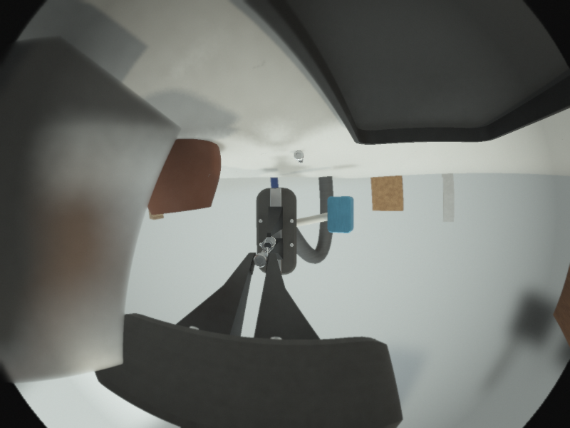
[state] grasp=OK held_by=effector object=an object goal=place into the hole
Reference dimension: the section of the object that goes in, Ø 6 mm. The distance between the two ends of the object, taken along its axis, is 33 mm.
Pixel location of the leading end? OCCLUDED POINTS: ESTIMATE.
[266, 250]
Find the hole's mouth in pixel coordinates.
[267, 246]
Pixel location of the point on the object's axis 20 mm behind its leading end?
[263, 256]
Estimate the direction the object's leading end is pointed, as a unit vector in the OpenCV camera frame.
[0.05, -0.04, 1.00]
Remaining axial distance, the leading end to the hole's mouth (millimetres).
Unclear from nearly end-on: about 11 to 31 mm. A look from the side would help.
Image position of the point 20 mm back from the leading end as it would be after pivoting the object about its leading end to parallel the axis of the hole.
[263, 256]
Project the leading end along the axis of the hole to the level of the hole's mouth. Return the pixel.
[270, 245]
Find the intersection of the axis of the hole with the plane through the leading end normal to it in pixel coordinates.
[263, 251]
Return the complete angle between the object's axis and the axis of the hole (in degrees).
0
